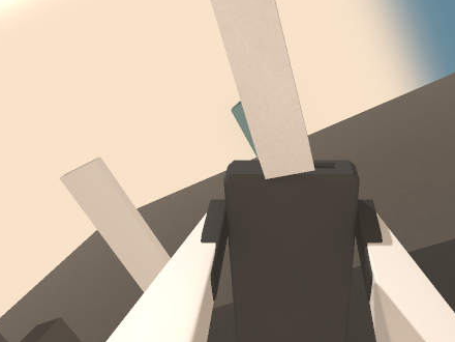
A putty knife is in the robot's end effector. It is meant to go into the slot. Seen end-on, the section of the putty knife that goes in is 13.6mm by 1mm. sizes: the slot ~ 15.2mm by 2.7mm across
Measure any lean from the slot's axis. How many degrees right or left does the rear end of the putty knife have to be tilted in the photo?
14° right.
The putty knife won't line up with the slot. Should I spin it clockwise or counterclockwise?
Spin it 5° counterclockwise.
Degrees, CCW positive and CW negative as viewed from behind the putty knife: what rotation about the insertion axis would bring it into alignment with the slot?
5°
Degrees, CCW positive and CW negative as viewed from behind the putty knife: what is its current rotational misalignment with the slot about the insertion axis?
-5°
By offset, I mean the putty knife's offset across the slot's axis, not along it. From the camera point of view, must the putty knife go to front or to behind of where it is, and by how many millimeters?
To behind, 9.6 mm
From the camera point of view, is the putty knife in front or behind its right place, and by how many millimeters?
In front, 9.6 mm
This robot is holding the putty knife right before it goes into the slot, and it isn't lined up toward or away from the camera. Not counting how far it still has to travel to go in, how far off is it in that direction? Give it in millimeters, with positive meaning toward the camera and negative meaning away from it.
+9.6 mm
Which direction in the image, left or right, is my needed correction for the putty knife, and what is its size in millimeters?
Right, 4.7 mm
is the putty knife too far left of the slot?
yes
